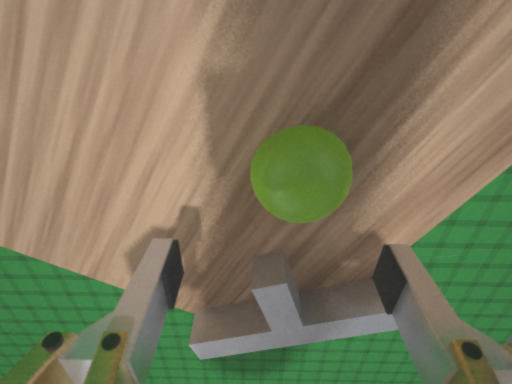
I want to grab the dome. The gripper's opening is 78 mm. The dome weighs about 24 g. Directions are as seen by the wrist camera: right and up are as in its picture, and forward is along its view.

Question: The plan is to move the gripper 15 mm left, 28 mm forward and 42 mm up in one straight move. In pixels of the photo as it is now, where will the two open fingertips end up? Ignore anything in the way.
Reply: [166, 159] and [323, 163]

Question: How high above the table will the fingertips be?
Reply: 9 mm

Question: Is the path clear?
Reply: No

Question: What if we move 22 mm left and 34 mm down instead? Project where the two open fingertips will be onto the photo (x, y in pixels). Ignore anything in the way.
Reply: [126, 341] and [322, 346]

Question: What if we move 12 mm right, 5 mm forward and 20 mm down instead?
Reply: [214, 302] and [400, 306]
